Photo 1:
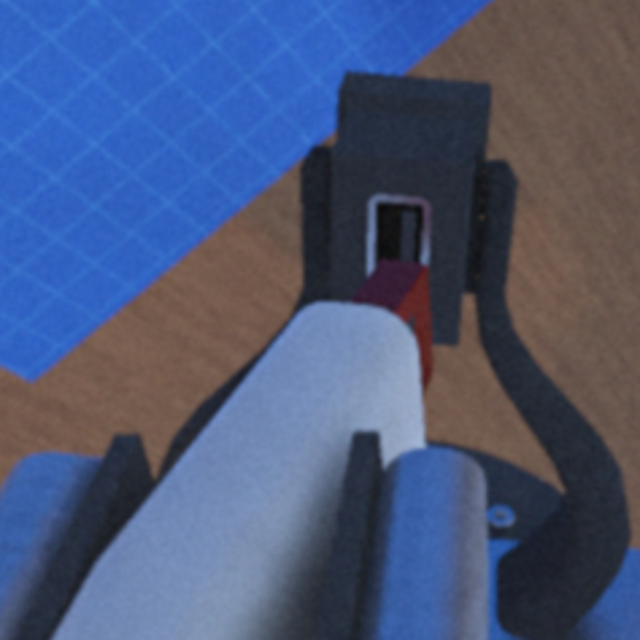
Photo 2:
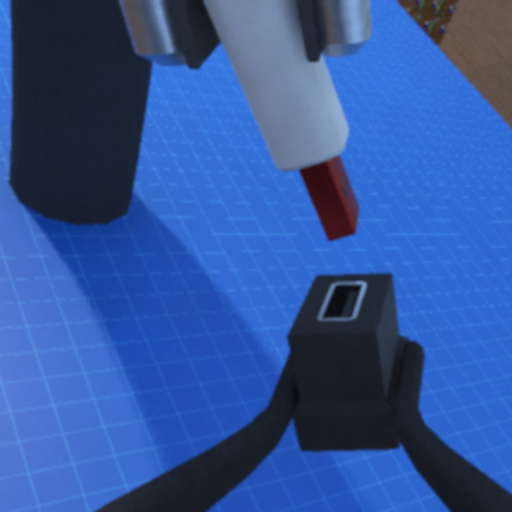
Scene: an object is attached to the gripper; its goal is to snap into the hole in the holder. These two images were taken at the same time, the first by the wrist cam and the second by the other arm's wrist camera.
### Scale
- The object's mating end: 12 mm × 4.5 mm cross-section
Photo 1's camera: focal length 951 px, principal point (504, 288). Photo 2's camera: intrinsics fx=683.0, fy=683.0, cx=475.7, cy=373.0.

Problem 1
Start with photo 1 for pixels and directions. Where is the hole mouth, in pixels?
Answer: (398, 256)
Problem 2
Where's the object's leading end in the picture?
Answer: (407, 318)
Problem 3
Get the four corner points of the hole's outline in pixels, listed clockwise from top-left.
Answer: (375, 200), (424, 204), (418, 309), (372, 306)
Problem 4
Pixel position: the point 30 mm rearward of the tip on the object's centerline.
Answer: (266, 550)
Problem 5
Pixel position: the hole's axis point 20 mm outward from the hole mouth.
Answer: (376, 365)
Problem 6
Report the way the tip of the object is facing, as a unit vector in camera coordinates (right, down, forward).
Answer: [0.22, -0.47, 0.85]
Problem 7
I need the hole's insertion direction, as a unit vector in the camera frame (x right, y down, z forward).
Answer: [-0.01, -0.49, 0.87]
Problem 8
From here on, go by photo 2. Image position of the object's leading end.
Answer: (345, 224)
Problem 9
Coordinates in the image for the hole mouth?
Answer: (343, 300)
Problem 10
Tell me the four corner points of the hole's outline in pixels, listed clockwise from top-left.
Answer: (335, 284), (363, 283), (351, 318), (321, 319)
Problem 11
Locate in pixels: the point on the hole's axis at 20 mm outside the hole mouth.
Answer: (324, 183)
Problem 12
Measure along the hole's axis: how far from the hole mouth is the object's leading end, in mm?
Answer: 13 mm
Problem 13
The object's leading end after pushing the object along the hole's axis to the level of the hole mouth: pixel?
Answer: (356, 298)
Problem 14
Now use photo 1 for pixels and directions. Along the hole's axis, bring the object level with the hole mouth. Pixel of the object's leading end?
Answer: (418, 252)
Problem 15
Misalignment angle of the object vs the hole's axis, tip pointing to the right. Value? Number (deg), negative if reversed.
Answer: +13
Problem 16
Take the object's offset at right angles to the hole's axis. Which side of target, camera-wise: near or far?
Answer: Near.
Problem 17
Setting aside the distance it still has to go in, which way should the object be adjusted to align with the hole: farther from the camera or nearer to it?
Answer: Farther
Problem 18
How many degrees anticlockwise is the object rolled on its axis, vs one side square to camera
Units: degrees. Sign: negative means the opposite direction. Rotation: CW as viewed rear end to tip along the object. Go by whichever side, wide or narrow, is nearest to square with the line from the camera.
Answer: +30
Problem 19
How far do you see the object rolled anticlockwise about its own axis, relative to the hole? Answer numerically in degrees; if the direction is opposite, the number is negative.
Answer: +6
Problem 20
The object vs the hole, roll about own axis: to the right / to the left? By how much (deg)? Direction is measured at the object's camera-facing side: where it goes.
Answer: Left, 6 degrees
